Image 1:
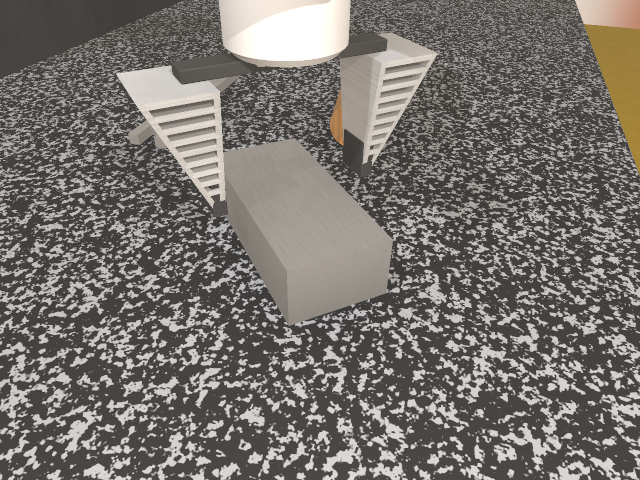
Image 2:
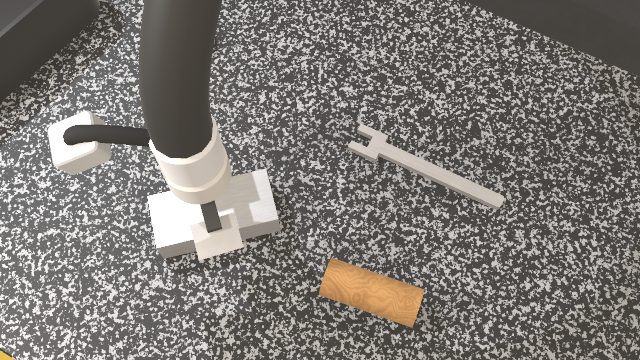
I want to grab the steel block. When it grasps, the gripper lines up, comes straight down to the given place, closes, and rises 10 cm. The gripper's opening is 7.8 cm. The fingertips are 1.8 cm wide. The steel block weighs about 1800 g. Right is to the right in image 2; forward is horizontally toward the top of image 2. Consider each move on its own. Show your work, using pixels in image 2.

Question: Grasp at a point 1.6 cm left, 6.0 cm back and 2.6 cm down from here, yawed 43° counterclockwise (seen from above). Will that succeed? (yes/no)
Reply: Open fingertips: (163, 253) and (229, 291)
Their height above the table: 1.3 cm
Way in: a finger hits the steel block at (163, 238).
Answer: no

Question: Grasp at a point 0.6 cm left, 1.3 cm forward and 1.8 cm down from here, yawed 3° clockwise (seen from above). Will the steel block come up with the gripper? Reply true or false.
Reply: Open fingertips: (202, 165) and (216, 235)
Their height above the table: 2.1 cm
Way in: a finger hits the steel block at (224, 229).
Answer: false
